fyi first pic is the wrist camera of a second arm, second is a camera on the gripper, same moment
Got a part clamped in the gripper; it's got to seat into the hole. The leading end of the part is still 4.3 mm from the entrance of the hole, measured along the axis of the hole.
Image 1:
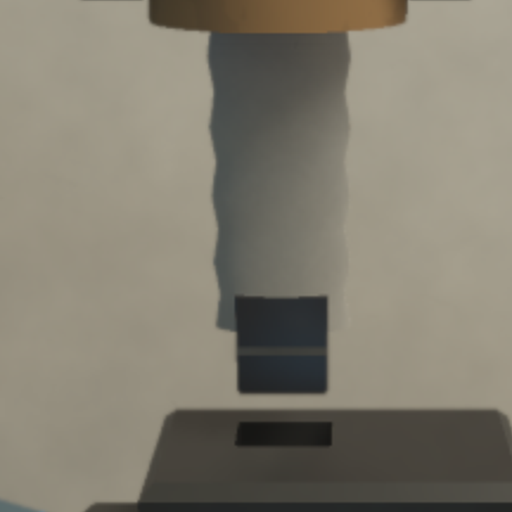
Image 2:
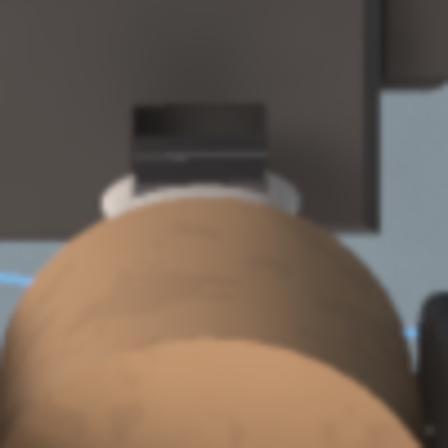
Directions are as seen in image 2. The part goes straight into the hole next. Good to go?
Yes. It's lined up and straight, so guide it straight in.
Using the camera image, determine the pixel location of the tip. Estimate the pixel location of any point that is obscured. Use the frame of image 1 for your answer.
[283, 384]
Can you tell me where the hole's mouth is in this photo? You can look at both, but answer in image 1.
[284, 433]
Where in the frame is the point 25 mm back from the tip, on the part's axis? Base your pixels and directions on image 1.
[279, 72]
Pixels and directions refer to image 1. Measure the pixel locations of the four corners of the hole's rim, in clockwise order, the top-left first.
[238, 421], [332, 421], [332, 446], [234, 446]
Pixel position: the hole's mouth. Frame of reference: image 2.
[199, 144]
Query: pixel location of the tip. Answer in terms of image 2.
[200, 170]
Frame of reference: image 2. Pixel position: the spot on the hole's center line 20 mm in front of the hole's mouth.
[202, 277]
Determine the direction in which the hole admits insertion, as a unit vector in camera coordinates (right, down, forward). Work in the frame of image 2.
[0.00, -0.28, 0.96]
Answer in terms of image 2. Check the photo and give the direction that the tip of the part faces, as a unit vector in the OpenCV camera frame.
[0.00, -0.28, 0.96]
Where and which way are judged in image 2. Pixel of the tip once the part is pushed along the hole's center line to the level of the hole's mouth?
[199, 144]
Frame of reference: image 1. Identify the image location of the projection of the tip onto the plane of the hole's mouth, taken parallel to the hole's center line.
[284, 433]
